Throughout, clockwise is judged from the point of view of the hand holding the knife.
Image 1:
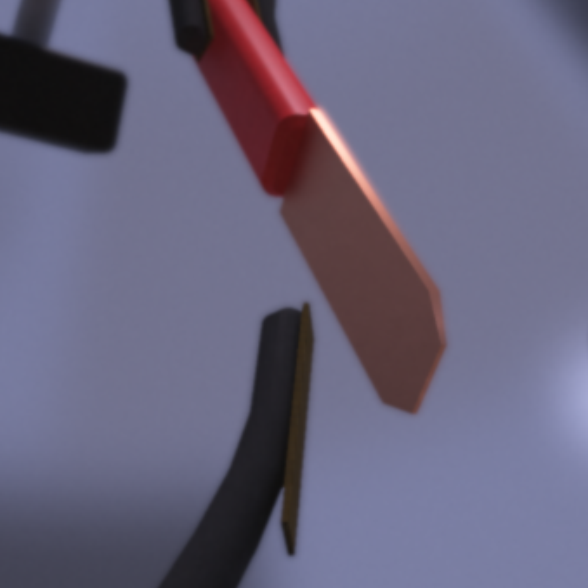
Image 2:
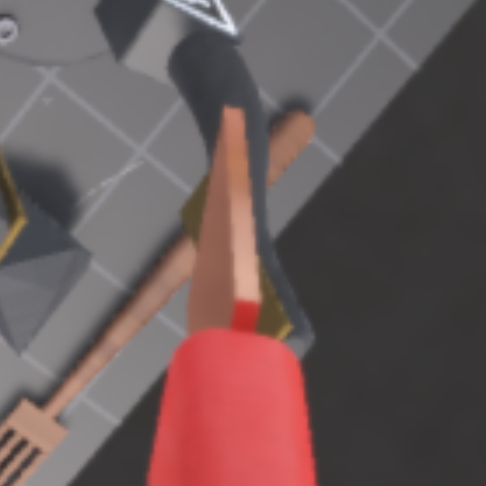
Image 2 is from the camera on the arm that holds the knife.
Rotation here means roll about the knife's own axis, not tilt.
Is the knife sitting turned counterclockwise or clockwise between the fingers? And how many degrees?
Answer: clockwise, 10°
